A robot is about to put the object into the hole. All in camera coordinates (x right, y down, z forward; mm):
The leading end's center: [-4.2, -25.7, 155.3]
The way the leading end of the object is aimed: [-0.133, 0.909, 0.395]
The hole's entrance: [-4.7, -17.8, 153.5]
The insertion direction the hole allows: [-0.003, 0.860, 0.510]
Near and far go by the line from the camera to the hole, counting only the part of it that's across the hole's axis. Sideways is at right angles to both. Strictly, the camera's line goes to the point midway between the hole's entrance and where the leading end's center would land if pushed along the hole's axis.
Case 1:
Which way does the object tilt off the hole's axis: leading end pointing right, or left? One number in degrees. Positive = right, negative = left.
-7.7

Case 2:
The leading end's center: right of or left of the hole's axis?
Right

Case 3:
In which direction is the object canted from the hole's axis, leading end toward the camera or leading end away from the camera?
Toward

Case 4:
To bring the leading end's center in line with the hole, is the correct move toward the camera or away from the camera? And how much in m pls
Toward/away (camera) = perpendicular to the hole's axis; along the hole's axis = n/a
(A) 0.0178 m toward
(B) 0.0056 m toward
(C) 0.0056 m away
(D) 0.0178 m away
B
